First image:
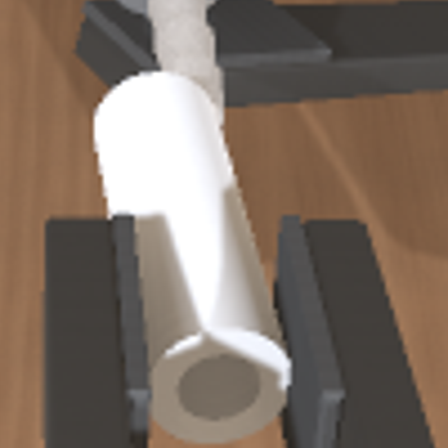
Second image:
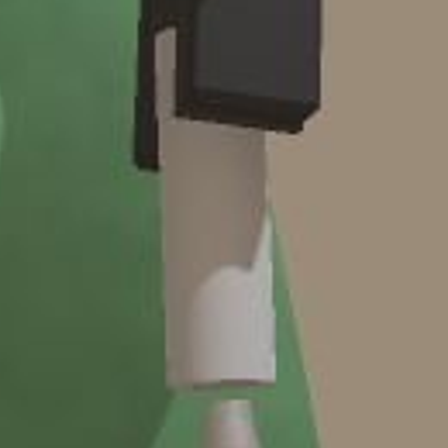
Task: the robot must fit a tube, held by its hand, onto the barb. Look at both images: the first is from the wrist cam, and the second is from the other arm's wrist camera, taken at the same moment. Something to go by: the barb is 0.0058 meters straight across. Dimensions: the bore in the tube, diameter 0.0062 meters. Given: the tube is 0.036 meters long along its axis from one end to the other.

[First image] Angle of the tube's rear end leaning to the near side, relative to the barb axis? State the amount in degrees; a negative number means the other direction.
4
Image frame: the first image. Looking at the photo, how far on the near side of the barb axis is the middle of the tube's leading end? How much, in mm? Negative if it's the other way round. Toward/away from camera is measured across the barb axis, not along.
1.9
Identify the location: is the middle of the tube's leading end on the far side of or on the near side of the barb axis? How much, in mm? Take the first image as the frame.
near side, 1.9 mm
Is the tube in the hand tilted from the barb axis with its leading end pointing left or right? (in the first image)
left
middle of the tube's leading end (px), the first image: (154, 123)
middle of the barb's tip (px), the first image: (198, 120)
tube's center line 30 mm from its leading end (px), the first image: (206, 333)
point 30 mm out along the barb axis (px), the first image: (239, 348)
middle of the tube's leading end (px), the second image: (221, 386)
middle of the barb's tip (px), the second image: (225, 402)
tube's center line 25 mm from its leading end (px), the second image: (212, 144)
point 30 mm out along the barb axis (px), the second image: (189, 106)
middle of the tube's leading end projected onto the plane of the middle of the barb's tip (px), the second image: (223, 406)
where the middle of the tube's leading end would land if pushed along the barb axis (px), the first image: (152, 110)
